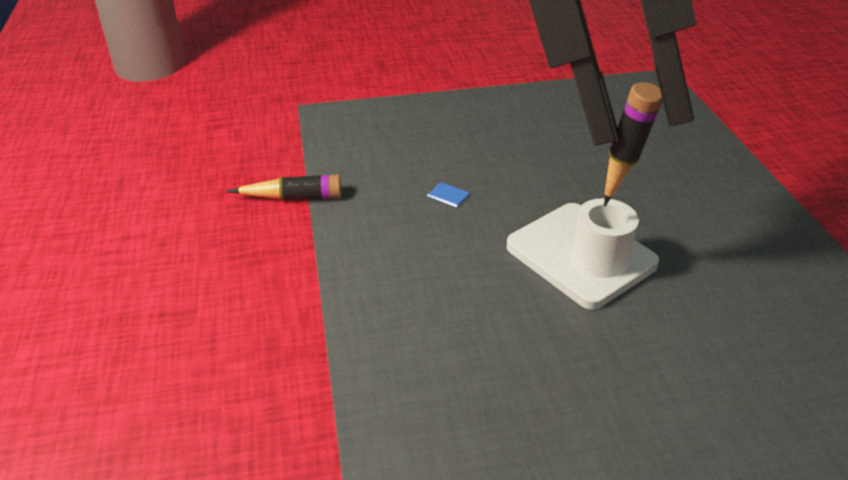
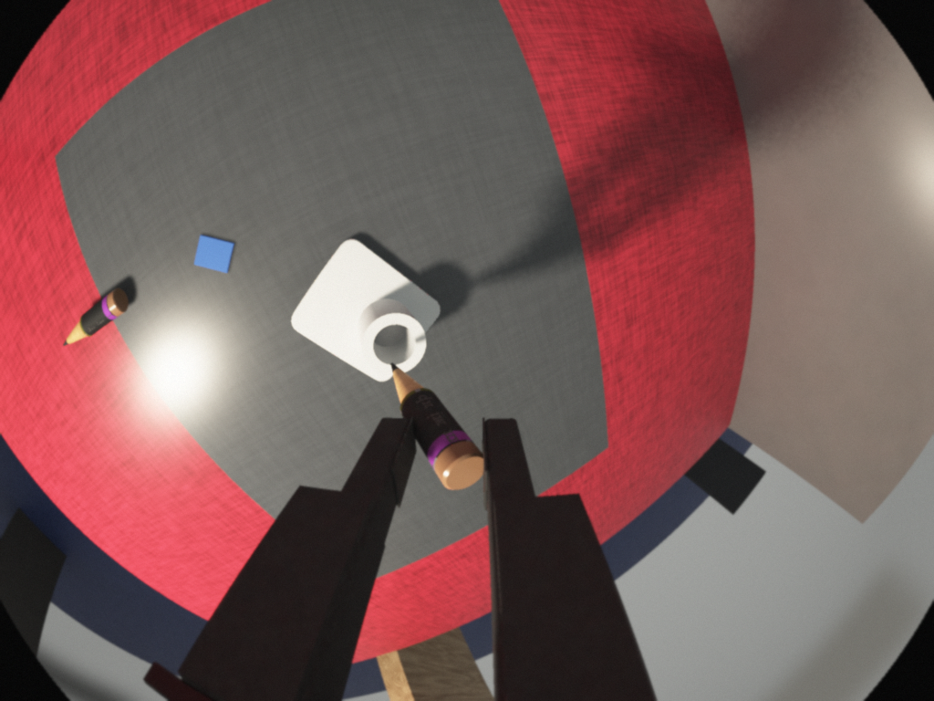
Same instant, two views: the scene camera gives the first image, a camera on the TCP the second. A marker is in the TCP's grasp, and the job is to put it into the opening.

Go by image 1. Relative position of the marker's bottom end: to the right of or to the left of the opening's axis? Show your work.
Leading end at [604, 205], opening at [608, 216]
Gap along the axis ≈ 13.1 mm
Pushed straight in, it lands at [601, 221]
Its miss has a component of 5.4 px to the left
Scale that way ≈ 1.55 px/mm
Offset = 5.4 / 1.55 = 3.5 mm
Answer: Left
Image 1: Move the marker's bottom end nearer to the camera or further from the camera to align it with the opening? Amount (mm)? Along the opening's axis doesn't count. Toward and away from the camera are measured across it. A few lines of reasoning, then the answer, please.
Image 1: leading end at [604, 205], opening at [608, 216]
Image 2: leading end at [392, 364], opening at [394, 345]
Let g be the gap along the axis, d the offset away from image 1's camera, and s the offset to the right in image 1
s ≈ -3.5 mm
In image 1 it looks 6.4 mm out along the axis: 0.8 g + 0.6 d = 6.4
In image 2 it looks 9.1 mm out along the axis: 0.39 g - 0.82 d + 0.41 s = 9.1
Solving: g = 13.0 mm, d = -6.7 mm
Answer: 6.7 mm further
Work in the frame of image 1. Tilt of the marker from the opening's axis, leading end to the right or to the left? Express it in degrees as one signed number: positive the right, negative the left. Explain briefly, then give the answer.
Leading end at [604, 205]
50 mm back along its center line: [627, 145]
If it were straight, that would be at [617, 140]
The difference has a component of 11.1 px to the right
At about 1.7 px/mm, that's 11.1 / 1.7 = 6.5 mm
Its rear end leans asin(6.5 / 50) = 7° that way, so its leading end points to the left
Answer: -7
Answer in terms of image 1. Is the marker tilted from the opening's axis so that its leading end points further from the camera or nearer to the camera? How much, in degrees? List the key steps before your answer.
If it were straight, the marker would be seen about 54° from end-on
It's seen about 50° from end-on
Its rear end leans 54 - 50 = 4° nearer to the camera, so its leading end points further from the camera
Answer: 4 degrees further
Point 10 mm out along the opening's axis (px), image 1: [610, 204]
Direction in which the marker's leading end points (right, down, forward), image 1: [-0.10, 0.69, 0.71]
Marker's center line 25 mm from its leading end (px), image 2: [406, 386]
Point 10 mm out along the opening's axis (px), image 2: [397, 351]
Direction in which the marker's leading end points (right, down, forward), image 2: [-0.48, -0.42, 0.77]
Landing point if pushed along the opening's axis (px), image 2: [388, 355]
